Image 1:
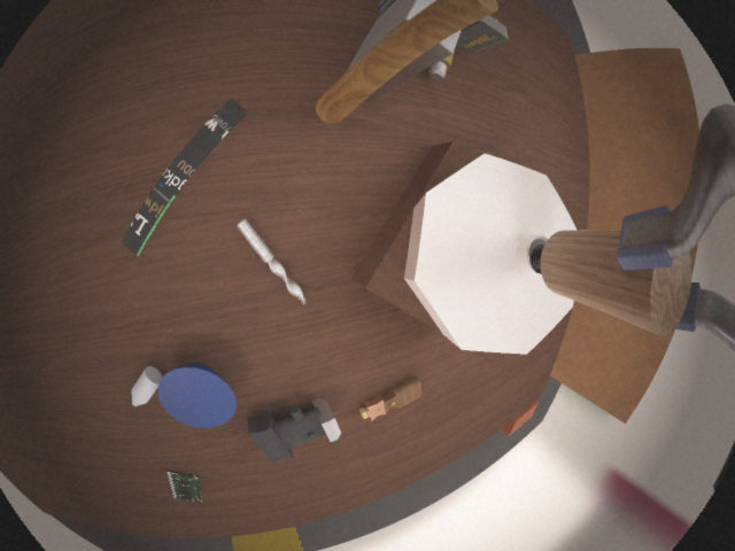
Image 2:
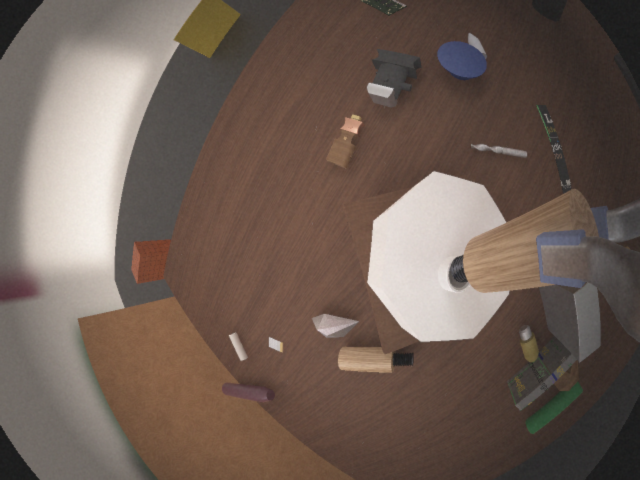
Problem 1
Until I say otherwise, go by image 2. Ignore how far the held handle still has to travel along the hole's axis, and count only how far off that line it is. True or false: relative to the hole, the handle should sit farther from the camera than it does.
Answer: True
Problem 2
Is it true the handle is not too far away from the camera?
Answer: Yes
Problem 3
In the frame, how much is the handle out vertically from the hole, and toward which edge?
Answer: 3 mm, toward the top edge
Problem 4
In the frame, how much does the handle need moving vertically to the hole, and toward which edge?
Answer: 3 mm, toward the bottom edge
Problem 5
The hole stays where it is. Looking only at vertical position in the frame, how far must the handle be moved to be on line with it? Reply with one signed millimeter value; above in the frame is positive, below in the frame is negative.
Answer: -3 mm
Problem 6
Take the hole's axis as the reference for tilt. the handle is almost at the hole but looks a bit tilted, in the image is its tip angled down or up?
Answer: its tip is angled down.
